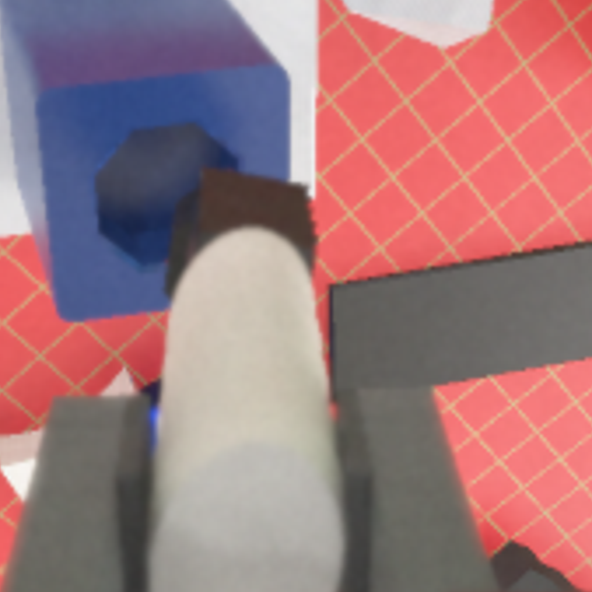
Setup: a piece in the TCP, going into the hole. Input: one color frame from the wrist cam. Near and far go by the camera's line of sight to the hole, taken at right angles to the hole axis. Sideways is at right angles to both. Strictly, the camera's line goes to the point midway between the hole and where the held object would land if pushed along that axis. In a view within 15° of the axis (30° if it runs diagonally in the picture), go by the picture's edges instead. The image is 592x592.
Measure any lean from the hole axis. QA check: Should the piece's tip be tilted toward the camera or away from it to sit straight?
The tip should be tilted 14° toward the camera.
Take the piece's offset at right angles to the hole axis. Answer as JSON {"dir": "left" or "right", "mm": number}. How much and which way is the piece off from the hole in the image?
{"dir": "right", "mm": 4.9}
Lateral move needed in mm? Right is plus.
-4.9 mm
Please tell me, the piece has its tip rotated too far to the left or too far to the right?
Too far to the right.
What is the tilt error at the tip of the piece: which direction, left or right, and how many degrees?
Right, 8°
